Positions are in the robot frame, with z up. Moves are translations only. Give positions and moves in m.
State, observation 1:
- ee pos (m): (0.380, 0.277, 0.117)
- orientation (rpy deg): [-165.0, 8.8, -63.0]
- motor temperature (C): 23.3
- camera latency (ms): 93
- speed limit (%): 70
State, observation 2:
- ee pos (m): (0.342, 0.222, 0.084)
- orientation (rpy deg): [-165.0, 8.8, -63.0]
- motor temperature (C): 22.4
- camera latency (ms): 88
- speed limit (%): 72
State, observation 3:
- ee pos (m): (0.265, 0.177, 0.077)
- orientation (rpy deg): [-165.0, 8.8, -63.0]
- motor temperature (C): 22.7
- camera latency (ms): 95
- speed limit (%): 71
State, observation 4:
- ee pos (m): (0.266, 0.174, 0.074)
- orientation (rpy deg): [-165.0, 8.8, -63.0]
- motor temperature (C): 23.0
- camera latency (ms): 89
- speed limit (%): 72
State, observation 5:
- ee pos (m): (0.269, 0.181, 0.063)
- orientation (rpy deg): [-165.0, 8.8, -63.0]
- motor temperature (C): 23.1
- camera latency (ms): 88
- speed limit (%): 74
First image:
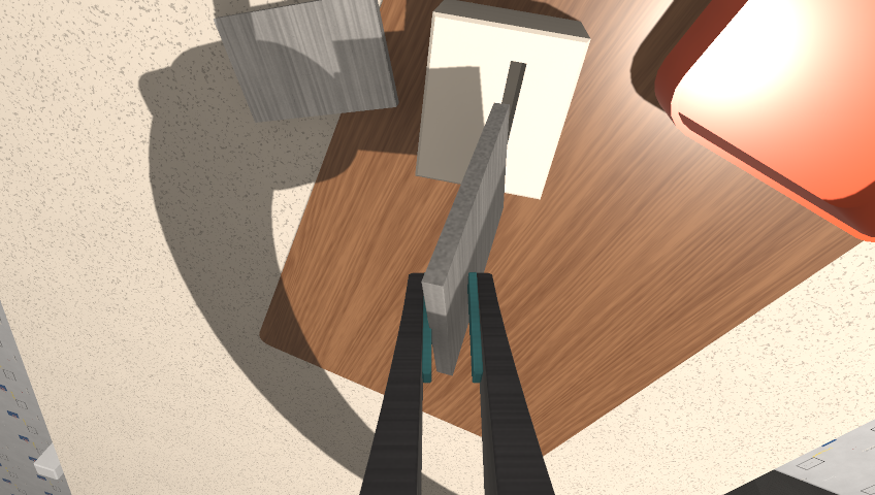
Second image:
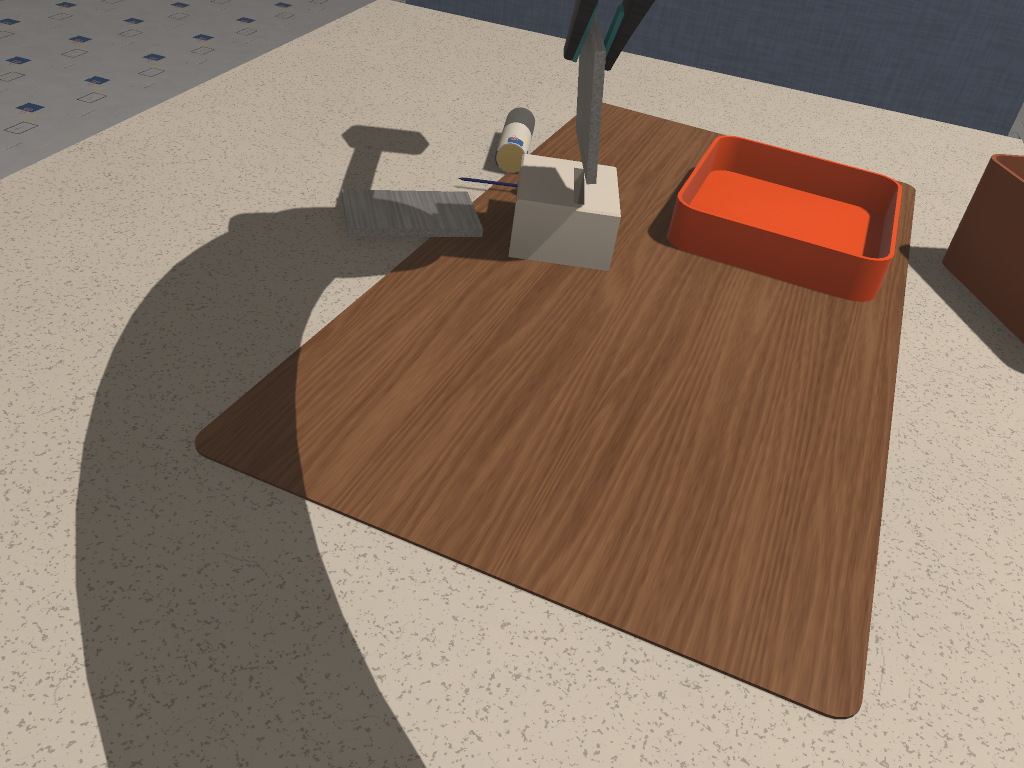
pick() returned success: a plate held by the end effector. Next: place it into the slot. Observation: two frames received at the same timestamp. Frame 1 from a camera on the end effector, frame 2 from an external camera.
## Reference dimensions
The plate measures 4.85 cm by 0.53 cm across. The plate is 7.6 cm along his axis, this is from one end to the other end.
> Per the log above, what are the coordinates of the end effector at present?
(0.269, 0.181, 0.063)
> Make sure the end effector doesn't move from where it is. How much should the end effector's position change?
(0.000, 0.000, 0.000)
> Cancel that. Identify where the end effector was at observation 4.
(0.266, 0.174, 0.074)
